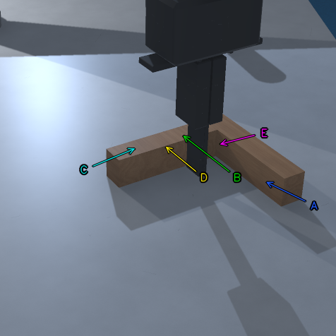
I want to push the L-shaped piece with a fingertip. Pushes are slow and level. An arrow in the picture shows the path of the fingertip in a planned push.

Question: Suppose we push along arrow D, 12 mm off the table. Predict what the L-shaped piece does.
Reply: It slides, and turns clockwise by about 15° (seen from above).
